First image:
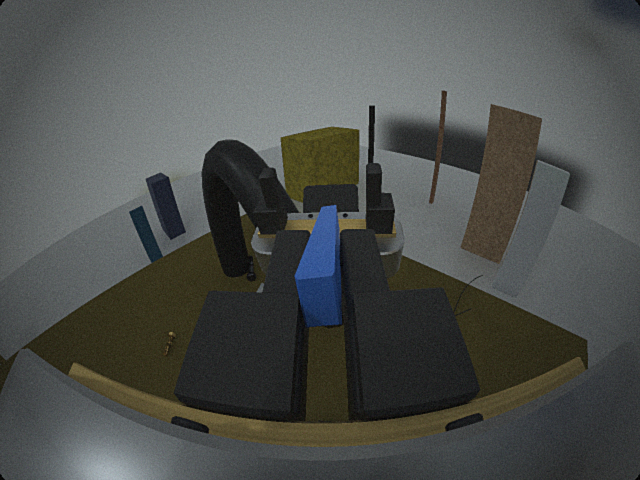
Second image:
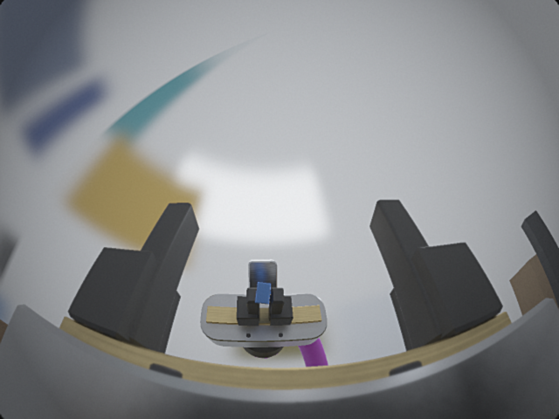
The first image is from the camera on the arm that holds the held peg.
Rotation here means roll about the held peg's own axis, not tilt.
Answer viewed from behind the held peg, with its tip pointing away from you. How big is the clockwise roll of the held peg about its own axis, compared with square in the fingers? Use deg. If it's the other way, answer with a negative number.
-8

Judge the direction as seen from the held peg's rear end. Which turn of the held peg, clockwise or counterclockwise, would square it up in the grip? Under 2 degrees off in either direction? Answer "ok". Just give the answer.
Clockwise

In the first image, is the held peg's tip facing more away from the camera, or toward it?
Away

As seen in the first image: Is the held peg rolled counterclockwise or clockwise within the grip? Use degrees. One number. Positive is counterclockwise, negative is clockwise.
8
